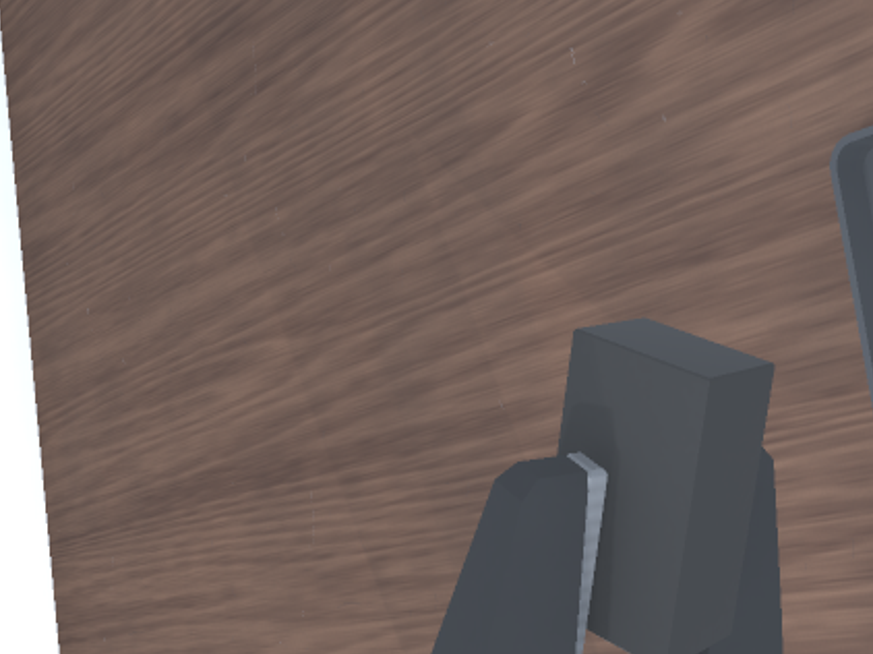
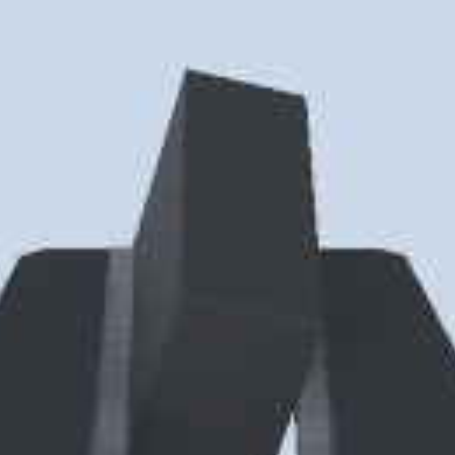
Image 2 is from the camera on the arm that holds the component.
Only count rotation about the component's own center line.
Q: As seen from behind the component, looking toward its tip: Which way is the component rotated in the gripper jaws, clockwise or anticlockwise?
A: Clockwise
